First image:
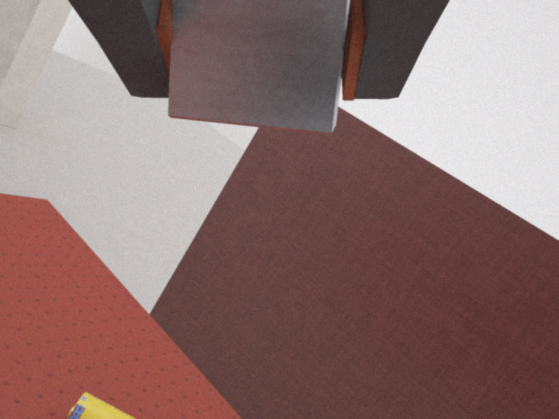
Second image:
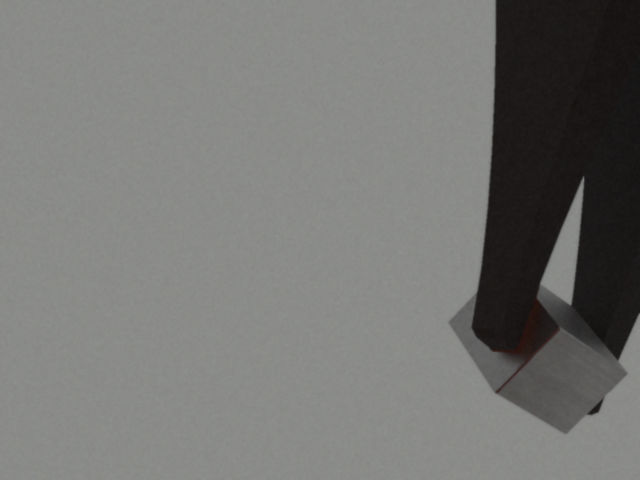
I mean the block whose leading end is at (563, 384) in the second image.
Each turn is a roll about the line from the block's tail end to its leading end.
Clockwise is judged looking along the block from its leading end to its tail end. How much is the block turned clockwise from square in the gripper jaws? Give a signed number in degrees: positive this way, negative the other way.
-7
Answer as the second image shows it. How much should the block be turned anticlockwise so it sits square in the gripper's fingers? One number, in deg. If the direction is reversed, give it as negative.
-7
